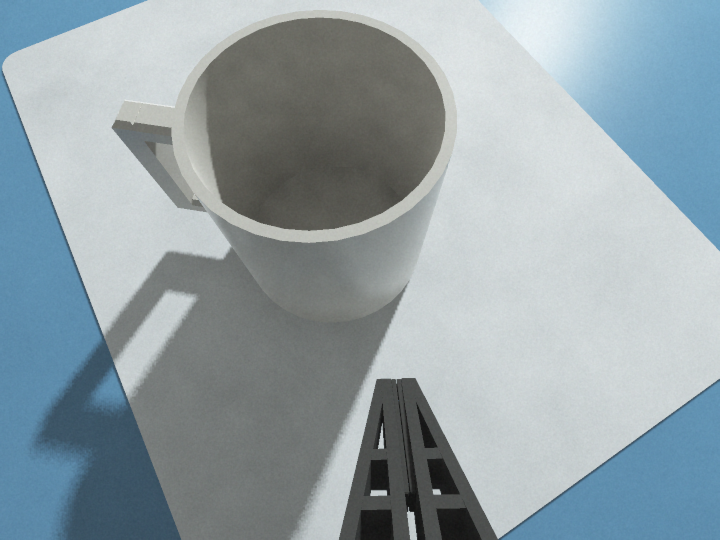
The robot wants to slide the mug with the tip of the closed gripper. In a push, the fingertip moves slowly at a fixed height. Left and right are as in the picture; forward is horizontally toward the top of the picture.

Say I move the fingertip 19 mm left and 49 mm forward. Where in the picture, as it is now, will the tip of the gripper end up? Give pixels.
[335, 236]

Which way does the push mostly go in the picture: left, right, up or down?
up

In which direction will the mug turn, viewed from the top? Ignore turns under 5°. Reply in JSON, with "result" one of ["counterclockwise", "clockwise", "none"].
{"result": "none"}

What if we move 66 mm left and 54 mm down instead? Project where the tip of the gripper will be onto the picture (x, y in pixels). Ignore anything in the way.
[226, 399]

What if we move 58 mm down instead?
[385, 400]

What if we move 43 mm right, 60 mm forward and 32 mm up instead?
[554, 152]

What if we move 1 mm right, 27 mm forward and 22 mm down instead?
[391, 316]

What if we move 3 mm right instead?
[404, 387]

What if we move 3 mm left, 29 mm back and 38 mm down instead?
[381, 480]

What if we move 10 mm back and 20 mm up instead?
[402, 423]

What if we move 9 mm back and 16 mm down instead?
[393, 420]
